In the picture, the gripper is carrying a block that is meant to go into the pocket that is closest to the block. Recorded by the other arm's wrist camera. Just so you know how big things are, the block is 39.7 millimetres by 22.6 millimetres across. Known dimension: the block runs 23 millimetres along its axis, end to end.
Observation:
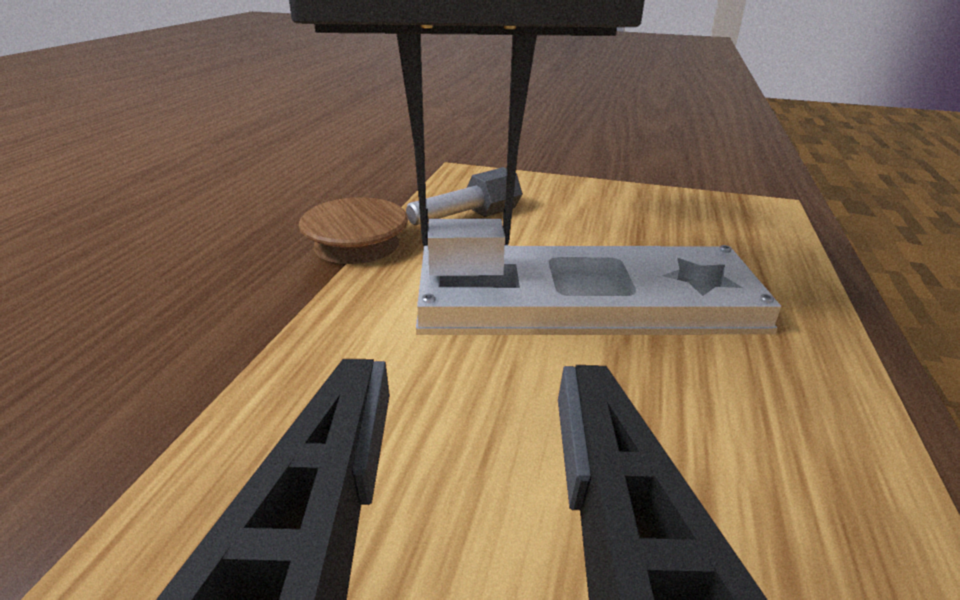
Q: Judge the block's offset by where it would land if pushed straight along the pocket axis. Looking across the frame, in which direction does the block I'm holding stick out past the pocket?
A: To the left.

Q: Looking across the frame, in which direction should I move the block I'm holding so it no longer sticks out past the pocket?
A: To the right.

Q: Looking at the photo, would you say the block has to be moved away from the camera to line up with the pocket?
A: No

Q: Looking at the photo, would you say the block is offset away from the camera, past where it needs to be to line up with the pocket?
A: Yes

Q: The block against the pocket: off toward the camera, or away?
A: away
